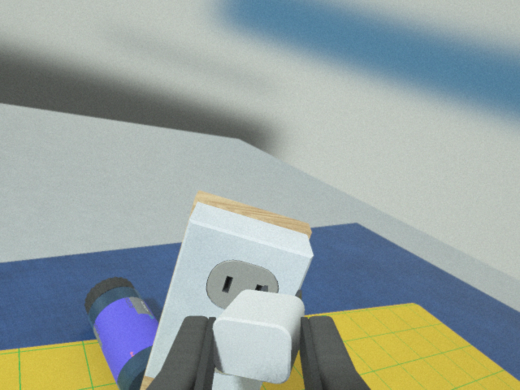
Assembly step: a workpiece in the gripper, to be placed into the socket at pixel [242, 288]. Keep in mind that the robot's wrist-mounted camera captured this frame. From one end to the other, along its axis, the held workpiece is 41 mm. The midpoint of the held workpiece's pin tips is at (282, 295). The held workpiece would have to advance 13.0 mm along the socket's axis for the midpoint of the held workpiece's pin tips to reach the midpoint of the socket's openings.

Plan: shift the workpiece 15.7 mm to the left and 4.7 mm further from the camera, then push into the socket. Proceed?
No. Tilt the workpiece's back end 16° to the right and 10° further from the camera, pivoting on its tip. Twist it 18° clockwise, as seen from its back end. Then make that move, and push it straight in.
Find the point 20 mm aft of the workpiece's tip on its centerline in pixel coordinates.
(269, 318)
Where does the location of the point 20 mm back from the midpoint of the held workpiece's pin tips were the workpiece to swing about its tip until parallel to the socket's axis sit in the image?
(286, 329)
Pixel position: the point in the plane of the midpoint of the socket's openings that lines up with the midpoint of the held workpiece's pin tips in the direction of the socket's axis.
(280, 277)
